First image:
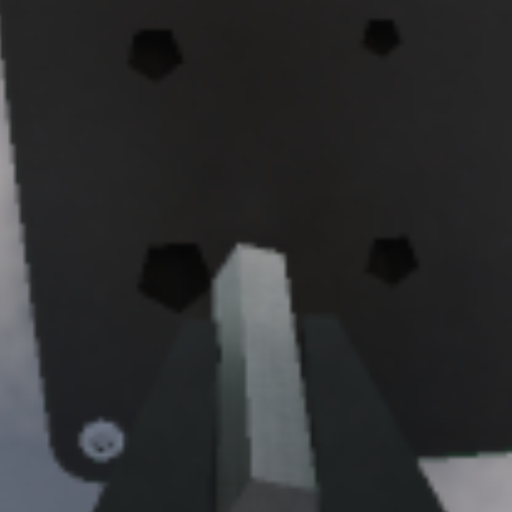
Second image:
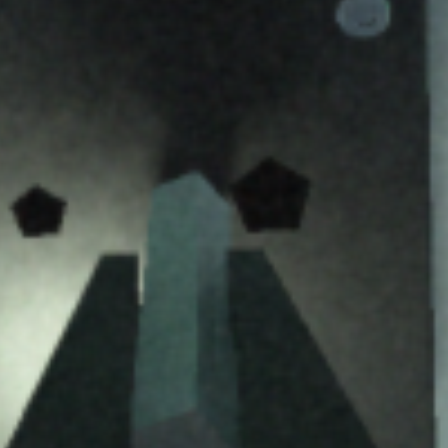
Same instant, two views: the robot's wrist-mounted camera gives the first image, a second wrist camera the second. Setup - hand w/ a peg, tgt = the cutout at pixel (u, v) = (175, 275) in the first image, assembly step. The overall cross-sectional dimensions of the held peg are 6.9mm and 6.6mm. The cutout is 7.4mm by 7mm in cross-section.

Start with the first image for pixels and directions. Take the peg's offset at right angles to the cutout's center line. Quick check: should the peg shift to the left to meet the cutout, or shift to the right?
It should shift to the left.
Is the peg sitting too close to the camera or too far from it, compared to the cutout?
Too close
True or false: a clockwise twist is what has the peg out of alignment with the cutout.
True
